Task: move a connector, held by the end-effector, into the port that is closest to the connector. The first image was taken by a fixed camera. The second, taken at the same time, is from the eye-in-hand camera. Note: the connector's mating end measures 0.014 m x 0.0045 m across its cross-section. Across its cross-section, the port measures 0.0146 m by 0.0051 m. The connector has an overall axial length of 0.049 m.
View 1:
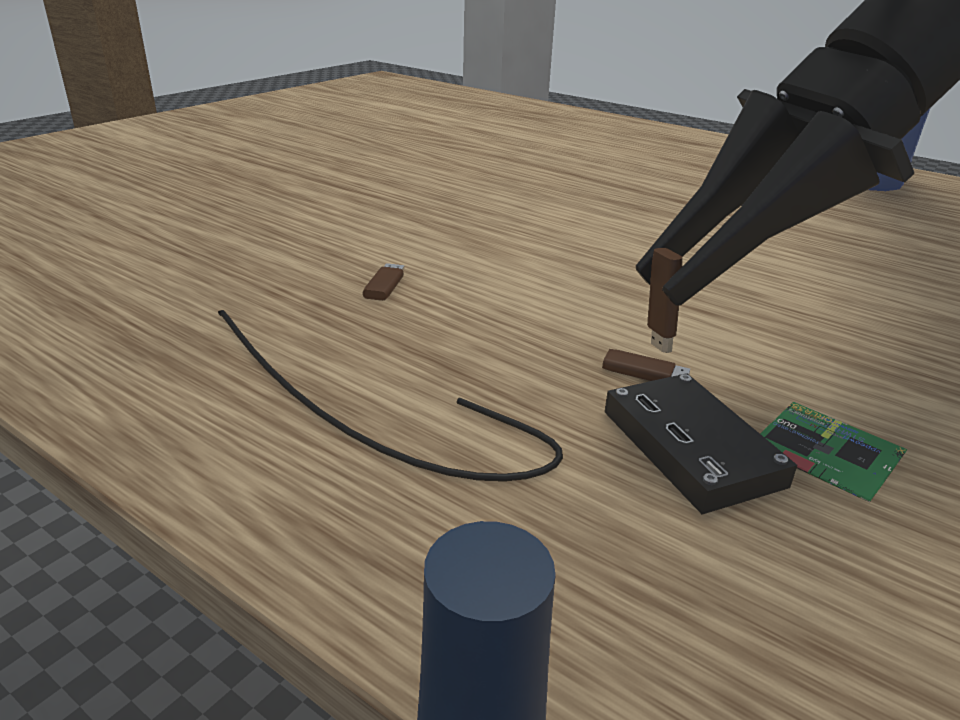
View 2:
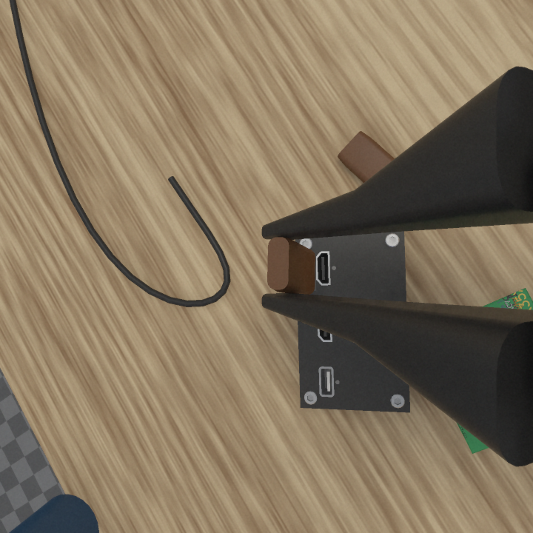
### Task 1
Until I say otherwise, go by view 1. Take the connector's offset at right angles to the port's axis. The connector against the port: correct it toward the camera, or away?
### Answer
away
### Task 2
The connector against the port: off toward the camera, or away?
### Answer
toward the camera
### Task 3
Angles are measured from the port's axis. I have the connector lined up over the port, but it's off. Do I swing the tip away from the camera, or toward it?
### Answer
Away from the camera.
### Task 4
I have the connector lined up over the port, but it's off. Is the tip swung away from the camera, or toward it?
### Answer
Toward the camera.
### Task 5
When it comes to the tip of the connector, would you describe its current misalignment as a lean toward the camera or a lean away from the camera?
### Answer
Toward
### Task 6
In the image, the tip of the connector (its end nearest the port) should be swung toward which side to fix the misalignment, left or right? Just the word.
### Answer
left
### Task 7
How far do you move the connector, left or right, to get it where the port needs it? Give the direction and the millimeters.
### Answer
1 mm left
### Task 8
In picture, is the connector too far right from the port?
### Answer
Yes
